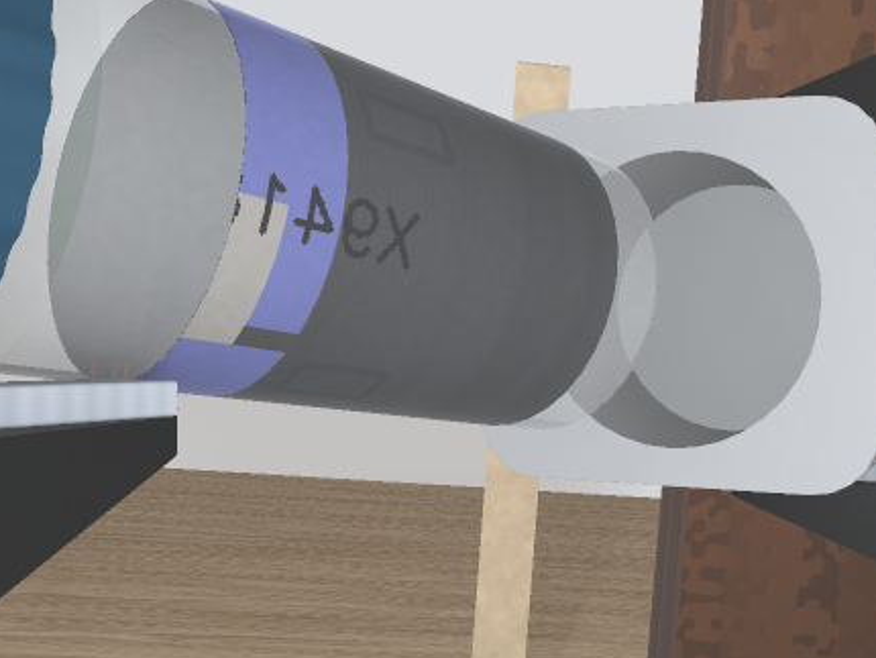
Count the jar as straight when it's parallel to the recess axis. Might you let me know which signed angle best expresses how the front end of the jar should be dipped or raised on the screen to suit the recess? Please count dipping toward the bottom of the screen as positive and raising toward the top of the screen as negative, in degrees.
-5°
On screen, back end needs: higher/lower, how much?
Lower, 5°
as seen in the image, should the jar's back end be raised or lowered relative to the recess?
it should be lowered.
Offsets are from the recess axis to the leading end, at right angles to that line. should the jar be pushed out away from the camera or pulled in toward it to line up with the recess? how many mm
pulled in toward the camera, 7.0 mm
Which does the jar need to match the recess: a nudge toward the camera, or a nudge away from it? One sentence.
It needs a nudge toward the camera.
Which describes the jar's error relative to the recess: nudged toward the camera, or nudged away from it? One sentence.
It's nudged away from the camera.
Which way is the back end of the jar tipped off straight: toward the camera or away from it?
The back end is tipped away from the camera.
